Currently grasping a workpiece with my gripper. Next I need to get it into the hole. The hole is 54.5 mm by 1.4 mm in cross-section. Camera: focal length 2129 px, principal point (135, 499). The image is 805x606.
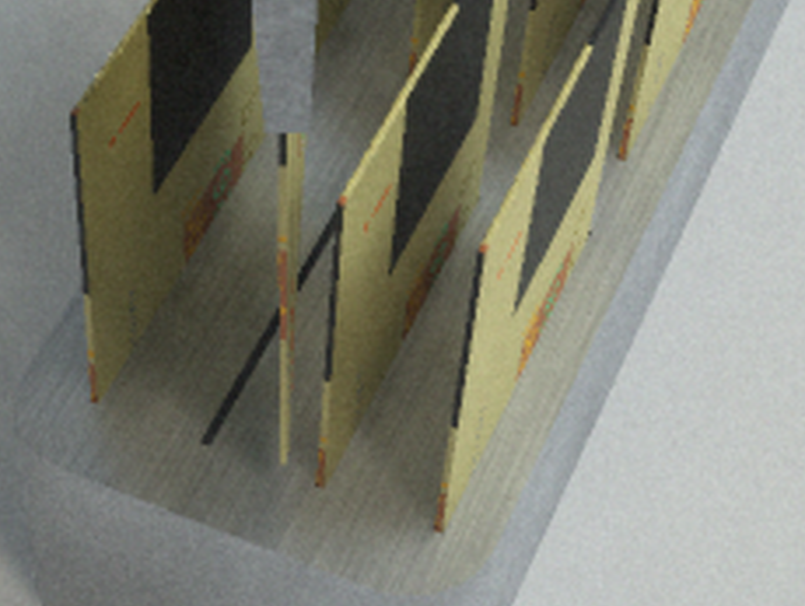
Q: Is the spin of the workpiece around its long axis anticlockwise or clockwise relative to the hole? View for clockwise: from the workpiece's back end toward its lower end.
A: anticlockwise
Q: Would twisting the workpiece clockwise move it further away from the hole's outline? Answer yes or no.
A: No
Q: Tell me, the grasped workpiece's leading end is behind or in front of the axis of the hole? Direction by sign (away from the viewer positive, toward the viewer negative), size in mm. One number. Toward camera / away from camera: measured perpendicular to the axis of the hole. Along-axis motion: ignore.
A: -5.9
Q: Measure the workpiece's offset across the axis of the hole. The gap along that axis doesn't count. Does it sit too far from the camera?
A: No.
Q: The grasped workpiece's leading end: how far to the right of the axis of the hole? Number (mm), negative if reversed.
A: 0.3
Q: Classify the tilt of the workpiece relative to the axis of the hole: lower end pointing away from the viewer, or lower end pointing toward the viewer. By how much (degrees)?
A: away, 3.3°
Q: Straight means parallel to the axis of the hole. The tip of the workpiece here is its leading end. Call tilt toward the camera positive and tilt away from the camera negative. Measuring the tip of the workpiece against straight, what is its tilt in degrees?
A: -3.3°
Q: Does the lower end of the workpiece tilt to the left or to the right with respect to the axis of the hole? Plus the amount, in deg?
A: right, 1.5°
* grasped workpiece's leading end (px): (293, 288)
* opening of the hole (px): (291, 295)
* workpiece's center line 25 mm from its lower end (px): (294, 160)
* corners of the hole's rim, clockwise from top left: (362, 162), (372, 165), (212, 441), (202, 437)
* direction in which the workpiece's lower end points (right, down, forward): [0.06, 0.52, 0.85]
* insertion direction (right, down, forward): [0.03, 0.57, 0.82]
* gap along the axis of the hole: 8.3 mm
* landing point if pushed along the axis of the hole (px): (291, 329)
